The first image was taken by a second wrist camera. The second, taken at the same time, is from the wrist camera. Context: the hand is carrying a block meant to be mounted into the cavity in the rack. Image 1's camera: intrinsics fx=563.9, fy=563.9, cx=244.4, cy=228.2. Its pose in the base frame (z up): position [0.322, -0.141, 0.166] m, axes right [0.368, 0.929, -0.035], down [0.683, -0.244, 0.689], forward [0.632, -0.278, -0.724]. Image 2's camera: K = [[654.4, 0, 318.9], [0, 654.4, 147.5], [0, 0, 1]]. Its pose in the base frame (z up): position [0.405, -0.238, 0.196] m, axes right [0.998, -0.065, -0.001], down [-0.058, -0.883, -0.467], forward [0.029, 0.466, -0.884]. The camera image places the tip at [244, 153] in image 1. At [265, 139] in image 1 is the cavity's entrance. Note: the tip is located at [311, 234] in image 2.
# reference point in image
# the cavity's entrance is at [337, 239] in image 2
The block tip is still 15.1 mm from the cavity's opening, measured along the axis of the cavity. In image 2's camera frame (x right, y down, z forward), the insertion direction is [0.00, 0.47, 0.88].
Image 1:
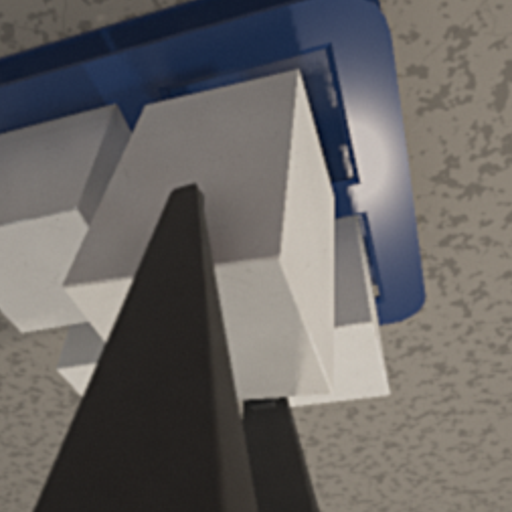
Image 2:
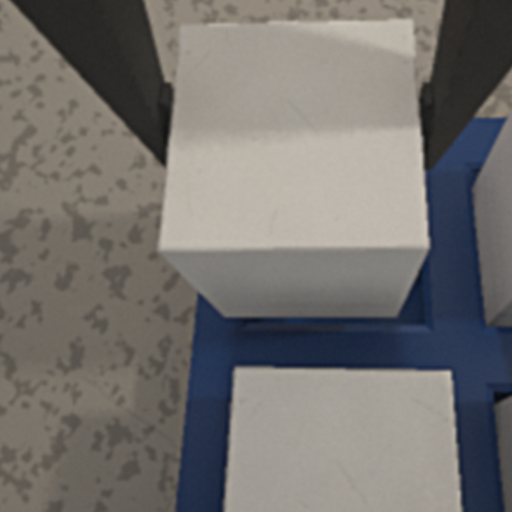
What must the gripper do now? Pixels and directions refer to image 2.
Tilt the block's rear end 4° away from the camera, pivoting on its tip. Shift the block 7.1 mm right and 4.0 mm away from the camera. Then slide it straight in.
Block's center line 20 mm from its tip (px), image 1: [234, 199]
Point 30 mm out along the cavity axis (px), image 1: [264, 204]
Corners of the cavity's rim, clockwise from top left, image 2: [260, 164], [416, 166], [425, 324], [250, 321]
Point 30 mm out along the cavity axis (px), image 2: [340, 196]
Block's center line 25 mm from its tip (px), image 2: [306, 202]
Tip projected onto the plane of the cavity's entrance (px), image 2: [311, 253]
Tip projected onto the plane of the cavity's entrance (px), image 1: [246, 122]
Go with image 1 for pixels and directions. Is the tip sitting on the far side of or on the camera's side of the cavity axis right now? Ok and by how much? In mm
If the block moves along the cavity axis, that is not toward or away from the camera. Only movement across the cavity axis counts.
5.6 mm to the camera's side
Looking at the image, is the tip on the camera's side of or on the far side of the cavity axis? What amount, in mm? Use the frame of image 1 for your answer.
5.6 mm to the camera's side
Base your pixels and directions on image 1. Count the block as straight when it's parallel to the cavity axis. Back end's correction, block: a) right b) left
a
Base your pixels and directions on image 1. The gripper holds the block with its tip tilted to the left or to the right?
The tip is tilted to the right.
